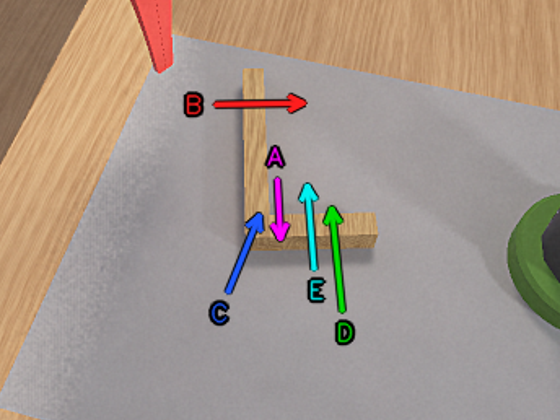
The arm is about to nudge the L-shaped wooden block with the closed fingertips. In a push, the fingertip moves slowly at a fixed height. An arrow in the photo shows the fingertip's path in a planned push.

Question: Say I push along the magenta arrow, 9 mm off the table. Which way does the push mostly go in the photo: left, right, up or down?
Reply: down

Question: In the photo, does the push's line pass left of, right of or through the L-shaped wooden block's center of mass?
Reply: Through it

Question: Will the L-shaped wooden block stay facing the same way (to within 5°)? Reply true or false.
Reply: true
